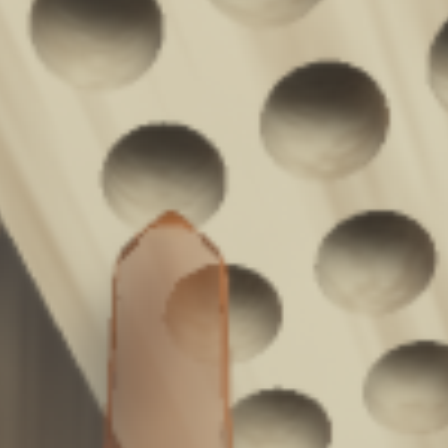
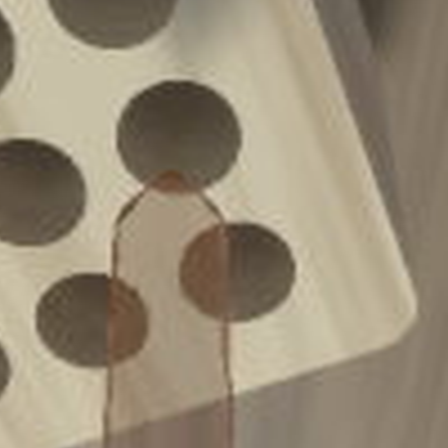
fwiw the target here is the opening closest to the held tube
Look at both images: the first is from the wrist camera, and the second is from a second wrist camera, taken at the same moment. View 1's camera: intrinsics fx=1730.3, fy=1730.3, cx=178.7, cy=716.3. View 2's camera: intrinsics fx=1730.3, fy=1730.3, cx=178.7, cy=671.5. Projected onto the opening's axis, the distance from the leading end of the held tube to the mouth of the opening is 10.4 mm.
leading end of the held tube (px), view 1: (170, 223)
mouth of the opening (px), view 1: (164, 181)
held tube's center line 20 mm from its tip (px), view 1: (169, 313)
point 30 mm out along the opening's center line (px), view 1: (161, 312)
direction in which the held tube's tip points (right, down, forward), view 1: [0.00, -0.72, 0.69]
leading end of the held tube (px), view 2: (170, 182)
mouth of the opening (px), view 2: (178, 138)
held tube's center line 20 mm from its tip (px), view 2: (169, 273)
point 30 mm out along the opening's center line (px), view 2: (177, 270)
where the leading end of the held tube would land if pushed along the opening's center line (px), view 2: (171, 139)
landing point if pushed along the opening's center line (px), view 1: (171, 180)
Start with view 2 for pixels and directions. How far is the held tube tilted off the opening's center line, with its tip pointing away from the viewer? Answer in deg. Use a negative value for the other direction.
0
